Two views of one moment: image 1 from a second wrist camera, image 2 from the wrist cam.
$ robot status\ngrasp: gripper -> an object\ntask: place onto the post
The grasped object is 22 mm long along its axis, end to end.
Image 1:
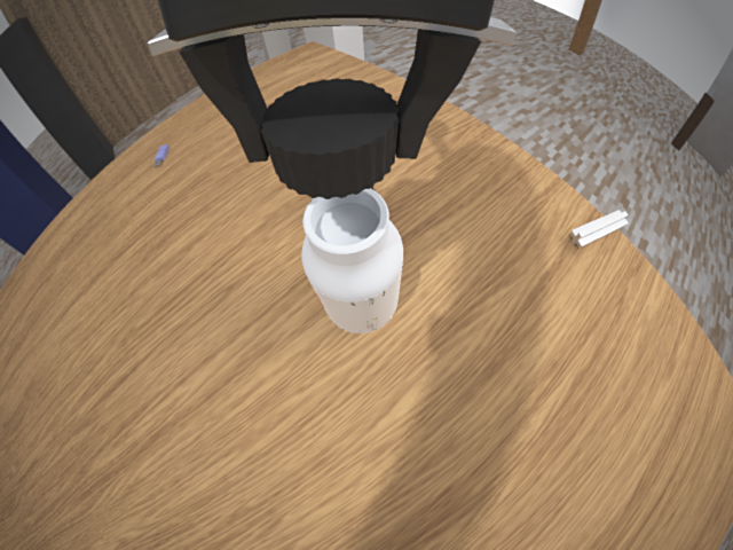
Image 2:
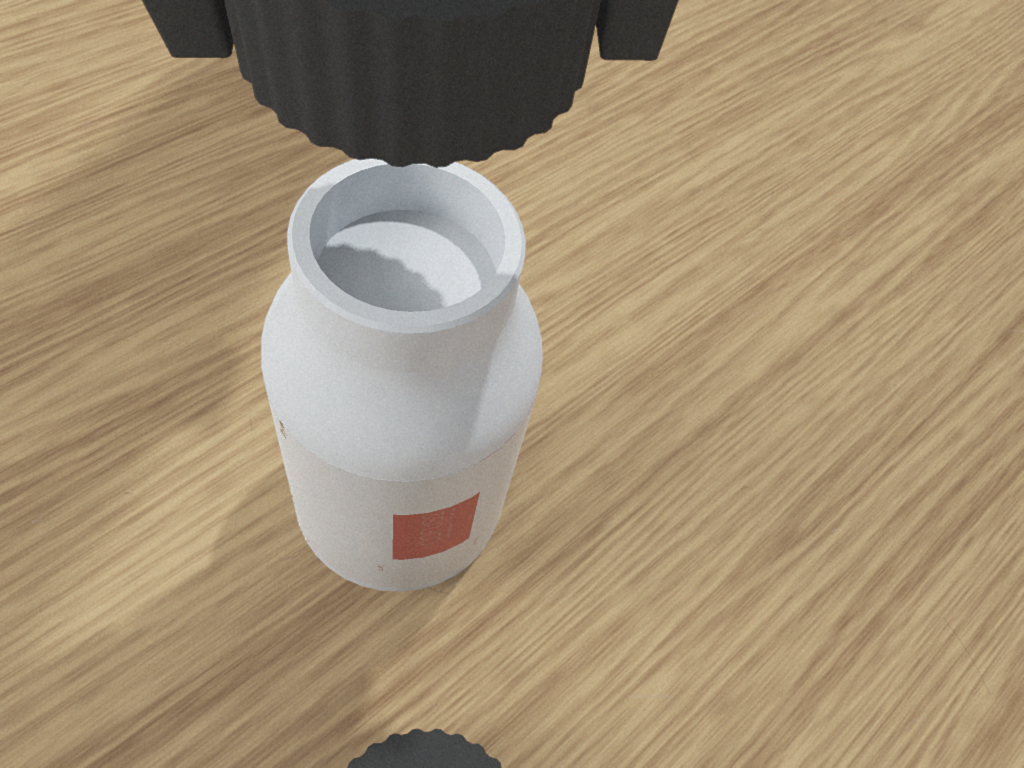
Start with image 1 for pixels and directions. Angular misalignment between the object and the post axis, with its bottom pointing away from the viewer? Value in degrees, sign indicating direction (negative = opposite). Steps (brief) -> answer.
Bottom at x=334, y=152
20 mm back along its center line: x=329, y=114
If it were straight, that would be at x=327, y=115
The difference has a component of 0.3 px away from the viewer
At about 1.45 px/mm, that's 0.3 / 1.45 = 0.2 mm
Its back end leans asin(0.2 / 20) = 1° that way, so its bottom points toward the viewer
Final answer: -1
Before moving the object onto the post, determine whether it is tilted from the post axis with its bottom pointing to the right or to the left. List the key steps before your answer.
Bottom at x=334, y=152
20 mm back along its center line: x=329, y=114
If it were straight, that would be at x=327, y=115
The difference has a component of 1.8 px to the right
At about 2.66 px/mm, that's 1.8 / 2.66 = 0.7 mm
Its back end leans asin(0.7 / 20) = 2° that way, so its bottom points to the left
Final answer: Left
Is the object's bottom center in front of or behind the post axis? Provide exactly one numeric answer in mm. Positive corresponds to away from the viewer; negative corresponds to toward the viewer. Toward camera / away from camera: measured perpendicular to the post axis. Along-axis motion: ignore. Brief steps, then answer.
Image 1: bottom at x=334, y=152, post at x=345, y=215
Image 2: bottom at x=415, y=41, post at x=409, y=233
Let g be the gap along the axis, d the offset away from image 1's camera, and s the offset to the right in image 1
s ≈ 0.2 mm
In image 1 it looks 27.2 mm out along the axis: 0.59 g + 0.8 d = 27.2
In image 2 it looks 28.4 mm out along the axis: 0.66 g - 0.74 d - 0.11 s = 28.4
Solving: g = 44.4 mm, d = 1.2 mm
Final answer: 1.2
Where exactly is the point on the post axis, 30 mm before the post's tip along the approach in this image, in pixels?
x=338, y=176
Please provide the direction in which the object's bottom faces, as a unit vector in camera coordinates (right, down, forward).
[0.02, 0.44, 0.90]
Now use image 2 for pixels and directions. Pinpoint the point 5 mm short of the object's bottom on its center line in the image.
x=415, y=11
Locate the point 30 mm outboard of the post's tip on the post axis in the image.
x=413, y=110
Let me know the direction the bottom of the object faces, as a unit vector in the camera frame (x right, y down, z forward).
[-0.10, 0.50, 0.86]
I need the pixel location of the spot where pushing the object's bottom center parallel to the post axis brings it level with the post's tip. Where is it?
x=408, y=237
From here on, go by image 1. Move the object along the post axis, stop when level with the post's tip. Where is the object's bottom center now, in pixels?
x=345, y=213
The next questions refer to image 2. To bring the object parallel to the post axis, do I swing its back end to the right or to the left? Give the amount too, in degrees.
Right, 2°
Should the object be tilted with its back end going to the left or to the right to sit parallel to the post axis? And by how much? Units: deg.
Right, 2°
